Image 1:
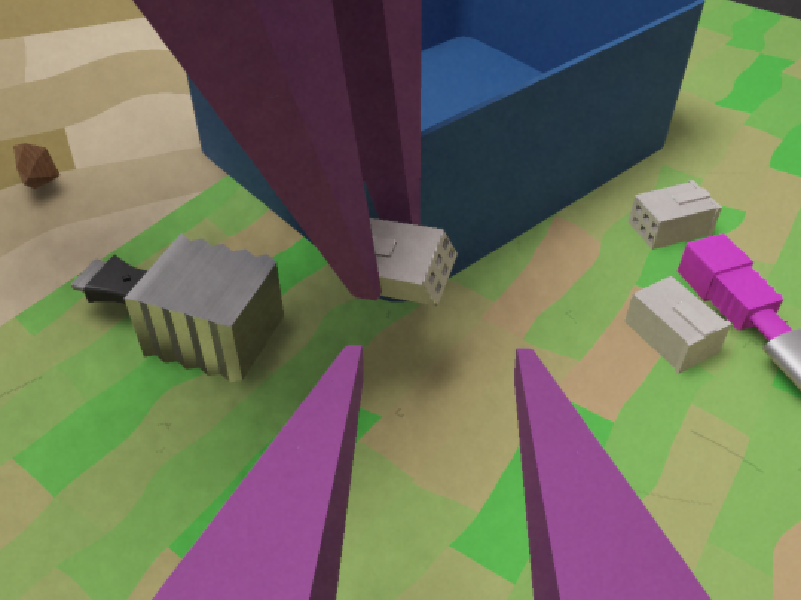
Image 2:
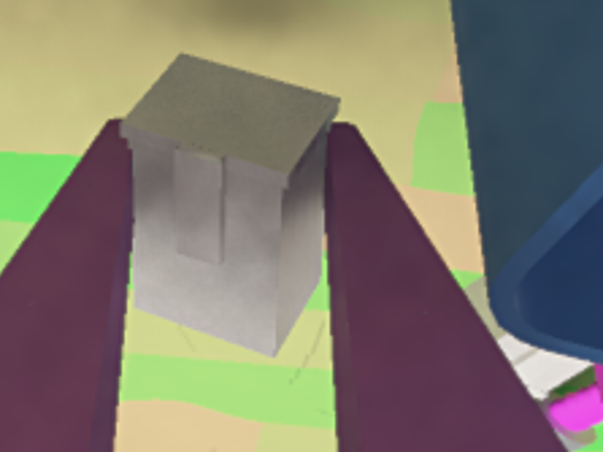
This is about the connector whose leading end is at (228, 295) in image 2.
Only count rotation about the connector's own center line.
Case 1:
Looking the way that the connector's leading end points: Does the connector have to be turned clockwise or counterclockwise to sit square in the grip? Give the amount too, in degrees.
counterclockwise, 24°
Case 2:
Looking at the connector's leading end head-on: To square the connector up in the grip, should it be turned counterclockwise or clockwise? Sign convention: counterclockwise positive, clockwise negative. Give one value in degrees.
-24
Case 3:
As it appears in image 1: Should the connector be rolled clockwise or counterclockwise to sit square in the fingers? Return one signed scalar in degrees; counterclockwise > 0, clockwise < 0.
-24
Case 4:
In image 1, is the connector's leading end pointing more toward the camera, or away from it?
toward
